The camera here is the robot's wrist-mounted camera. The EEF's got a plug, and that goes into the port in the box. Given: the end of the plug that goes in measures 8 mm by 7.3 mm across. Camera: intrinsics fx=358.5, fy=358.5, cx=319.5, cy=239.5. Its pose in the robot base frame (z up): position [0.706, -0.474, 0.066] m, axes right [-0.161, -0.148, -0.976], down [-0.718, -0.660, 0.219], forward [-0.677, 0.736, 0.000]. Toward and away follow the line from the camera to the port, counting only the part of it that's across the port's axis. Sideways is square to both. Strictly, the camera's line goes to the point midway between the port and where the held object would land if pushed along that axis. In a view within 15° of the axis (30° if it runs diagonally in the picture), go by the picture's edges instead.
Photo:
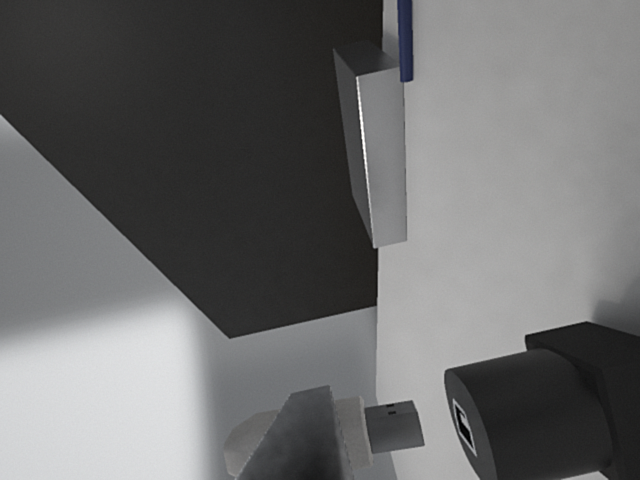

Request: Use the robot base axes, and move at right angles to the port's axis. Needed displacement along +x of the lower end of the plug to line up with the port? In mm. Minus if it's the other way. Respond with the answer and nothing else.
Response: -4.1
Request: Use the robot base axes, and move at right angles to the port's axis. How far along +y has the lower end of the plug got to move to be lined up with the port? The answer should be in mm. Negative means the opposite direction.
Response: -1.6
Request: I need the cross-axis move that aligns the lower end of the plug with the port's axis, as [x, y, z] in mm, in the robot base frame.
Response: [-4.1, -1.6, 0.0]
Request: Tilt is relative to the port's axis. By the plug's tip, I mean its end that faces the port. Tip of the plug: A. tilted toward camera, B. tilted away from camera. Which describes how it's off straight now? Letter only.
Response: A
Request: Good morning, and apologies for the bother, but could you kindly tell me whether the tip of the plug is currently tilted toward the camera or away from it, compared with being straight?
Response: Toward
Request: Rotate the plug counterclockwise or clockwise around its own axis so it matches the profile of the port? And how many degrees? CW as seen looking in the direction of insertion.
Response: 1° counterclockwise
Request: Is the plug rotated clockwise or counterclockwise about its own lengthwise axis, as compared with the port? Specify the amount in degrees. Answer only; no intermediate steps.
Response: 1° clockwise
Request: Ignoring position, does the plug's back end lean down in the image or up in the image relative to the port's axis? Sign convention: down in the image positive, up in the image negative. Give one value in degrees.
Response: -3
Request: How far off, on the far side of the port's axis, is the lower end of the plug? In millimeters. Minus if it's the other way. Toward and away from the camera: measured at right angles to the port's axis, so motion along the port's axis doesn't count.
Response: -3.4
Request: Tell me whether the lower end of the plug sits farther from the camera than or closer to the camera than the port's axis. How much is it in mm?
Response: 3.4 mm closer
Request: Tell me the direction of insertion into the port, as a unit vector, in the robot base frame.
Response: [0.00, 0.00, -1.00]
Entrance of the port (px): (463, 424)
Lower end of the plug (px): (418, 420)
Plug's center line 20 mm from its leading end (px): (334, 433)
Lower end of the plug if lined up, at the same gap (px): (420, 434)
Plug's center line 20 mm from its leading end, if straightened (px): (334, 439)
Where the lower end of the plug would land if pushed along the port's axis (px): (461, 410)
